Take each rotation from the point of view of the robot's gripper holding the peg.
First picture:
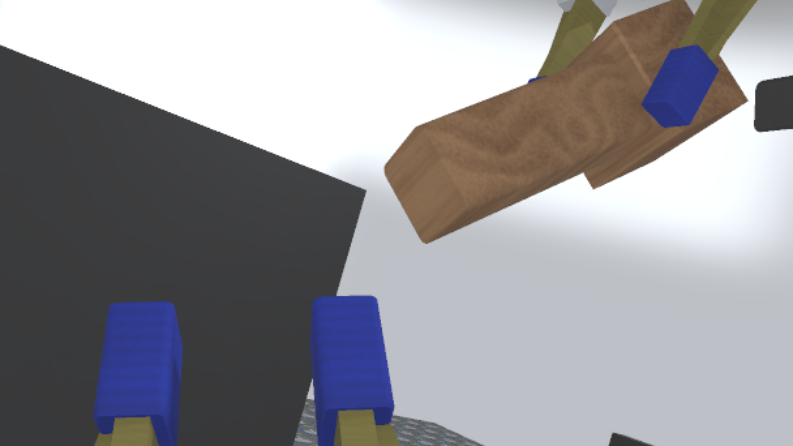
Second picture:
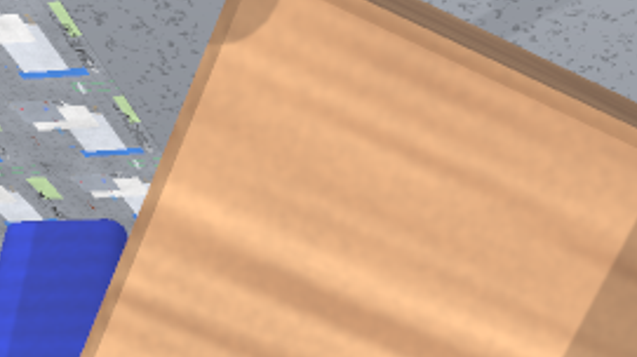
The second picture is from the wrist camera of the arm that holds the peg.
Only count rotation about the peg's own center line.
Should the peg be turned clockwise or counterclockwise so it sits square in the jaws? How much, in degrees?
Counterclockwise, 26°
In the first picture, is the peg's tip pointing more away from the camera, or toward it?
Toward
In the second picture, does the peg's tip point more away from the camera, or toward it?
Away
